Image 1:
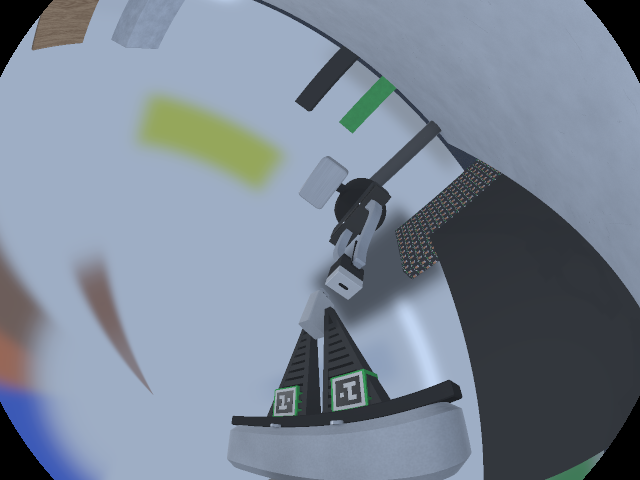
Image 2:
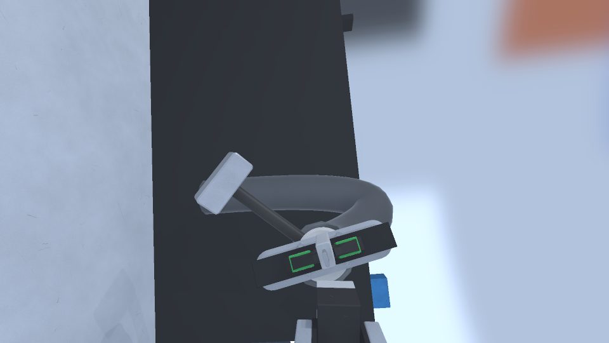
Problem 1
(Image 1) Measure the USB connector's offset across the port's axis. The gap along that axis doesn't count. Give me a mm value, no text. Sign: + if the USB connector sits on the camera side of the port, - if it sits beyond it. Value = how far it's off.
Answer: 9.1

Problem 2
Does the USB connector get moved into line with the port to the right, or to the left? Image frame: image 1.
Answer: right

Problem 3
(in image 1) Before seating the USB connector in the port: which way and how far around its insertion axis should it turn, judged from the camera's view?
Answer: counterclockwise 17°

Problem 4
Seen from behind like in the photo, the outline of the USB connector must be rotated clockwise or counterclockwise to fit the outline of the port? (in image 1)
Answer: counterclockwise

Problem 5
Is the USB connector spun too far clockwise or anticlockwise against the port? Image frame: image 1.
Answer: clockwise
